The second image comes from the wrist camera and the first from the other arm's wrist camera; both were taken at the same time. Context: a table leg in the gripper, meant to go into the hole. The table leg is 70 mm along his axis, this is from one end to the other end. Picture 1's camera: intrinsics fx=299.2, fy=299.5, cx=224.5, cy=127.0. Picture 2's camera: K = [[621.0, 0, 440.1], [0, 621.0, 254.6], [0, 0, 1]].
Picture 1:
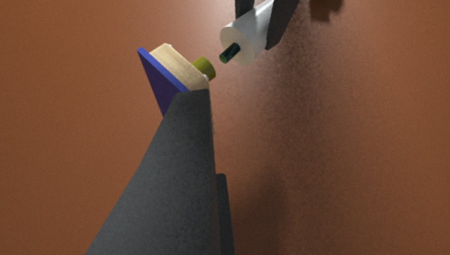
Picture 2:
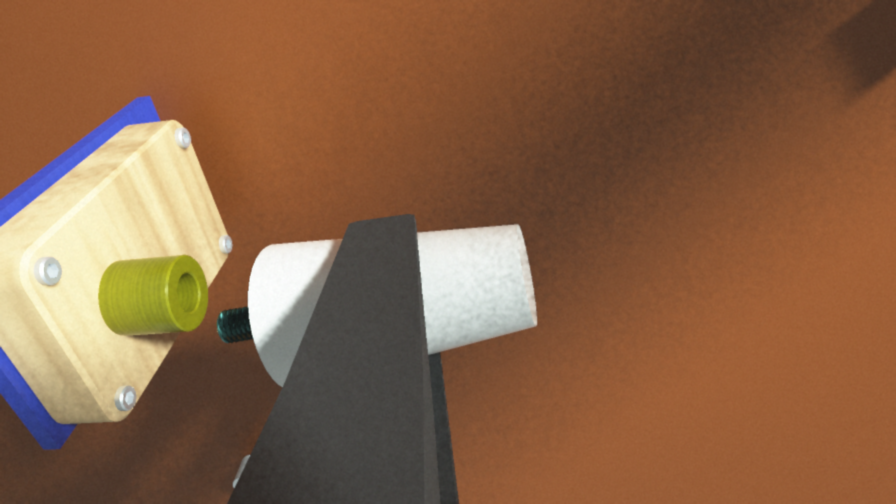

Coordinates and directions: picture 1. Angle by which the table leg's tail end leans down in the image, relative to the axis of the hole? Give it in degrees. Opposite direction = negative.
-6
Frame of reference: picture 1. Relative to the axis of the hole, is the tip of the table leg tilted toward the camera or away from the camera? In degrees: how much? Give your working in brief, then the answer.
Tip at (222, 59)
50 mm back along its center line: (264, 21)
If it were straight, that would be at (270, 25)
The difference has a component of 2.7 px away from the camera
At about 0.81 px/mm, that's 2.7 / 0.81 = 3.3 mm
Its tail end leans asin(3.3 / 50) = 4° that way, so its tip points toward the camera
=> 4° toward
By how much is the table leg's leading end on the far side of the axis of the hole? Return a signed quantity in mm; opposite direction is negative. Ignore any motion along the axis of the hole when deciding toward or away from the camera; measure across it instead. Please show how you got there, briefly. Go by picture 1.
Picture 1: tip at (222, 59), hole at (208, 67)
Picture 2: tip at (225, 326), hole at (189, 292)
Let g be the gap along the axis, d the offset away from picture 1's camera, and s the offset downward in picture 1
s ≈ 1.6 mm
In picture 1 it looks 11.8 mm out along the axis: 0.92 g - 0.39 d = 11.8
In picture 2 it looks 8.5 mm across the axis (down is positive): -0.94 d + 0.33 s = 8.5
Solving: g = 9.2 mm, d = -8.5 mm
=> -8.5
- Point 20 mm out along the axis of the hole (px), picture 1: (228, 52)
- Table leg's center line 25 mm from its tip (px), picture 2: (325, 309)
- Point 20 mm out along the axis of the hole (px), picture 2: (269, 286)
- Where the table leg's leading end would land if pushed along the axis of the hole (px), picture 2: (188, 329)
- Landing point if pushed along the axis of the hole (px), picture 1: (213, 66)
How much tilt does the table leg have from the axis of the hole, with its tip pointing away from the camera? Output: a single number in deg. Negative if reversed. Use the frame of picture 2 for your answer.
+4
